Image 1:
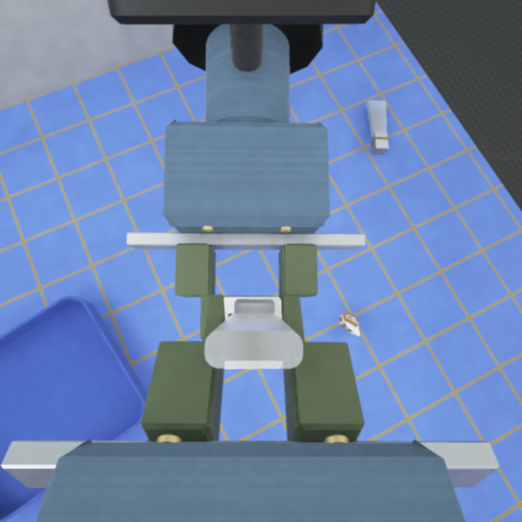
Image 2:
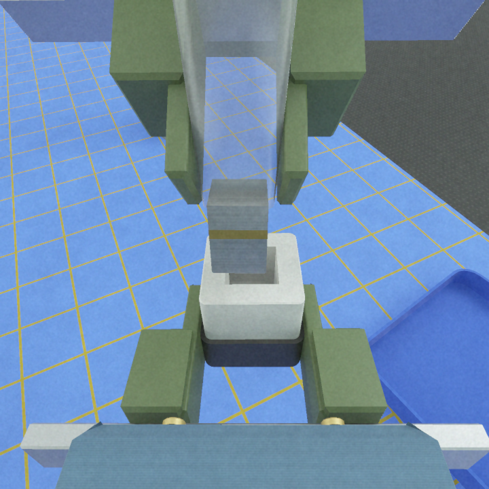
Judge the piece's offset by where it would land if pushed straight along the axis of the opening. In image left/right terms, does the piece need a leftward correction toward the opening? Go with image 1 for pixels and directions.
Yes

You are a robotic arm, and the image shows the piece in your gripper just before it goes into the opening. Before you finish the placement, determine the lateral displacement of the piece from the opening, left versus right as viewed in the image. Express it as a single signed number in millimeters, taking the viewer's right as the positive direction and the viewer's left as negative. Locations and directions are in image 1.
+3 mm

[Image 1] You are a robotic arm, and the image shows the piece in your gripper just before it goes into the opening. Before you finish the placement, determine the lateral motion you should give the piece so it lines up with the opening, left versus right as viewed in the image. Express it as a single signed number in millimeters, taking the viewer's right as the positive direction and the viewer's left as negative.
-3 mm

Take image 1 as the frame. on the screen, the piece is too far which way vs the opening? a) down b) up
b

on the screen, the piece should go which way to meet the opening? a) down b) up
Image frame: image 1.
a

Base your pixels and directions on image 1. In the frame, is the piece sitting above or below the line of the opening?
Above

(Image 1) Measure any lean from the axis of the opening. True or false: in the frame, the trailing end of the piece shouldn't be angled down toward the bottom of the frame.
True
